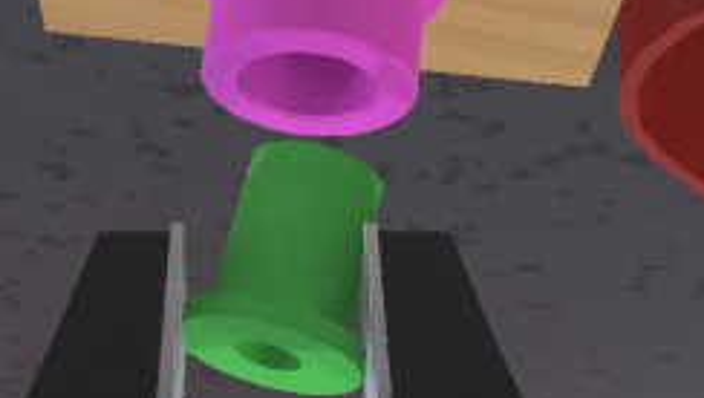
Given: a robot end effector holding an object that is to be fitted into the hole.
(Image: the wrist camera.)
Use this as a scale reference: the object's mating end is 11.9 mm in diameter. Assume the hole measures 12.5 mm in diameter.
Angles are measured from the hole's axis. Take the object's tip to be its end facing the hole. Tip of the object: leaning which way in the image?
Right
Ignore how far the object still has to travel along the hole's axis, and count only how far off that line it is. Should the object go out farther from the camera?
Yes
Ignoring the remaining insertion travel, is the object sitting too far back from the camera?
No.
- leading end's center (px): [317, 174]
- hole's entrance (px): [308, 88]
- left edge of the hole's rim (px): [241, 81]
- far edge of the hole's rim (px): [305, 119]
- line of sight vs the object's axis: 65°
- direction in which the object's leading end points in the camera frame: [0.25, -0.82, 0.52]
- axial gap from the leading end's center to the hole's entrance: 9.1 mm
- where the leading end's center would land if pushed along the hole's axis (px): [326, 84]
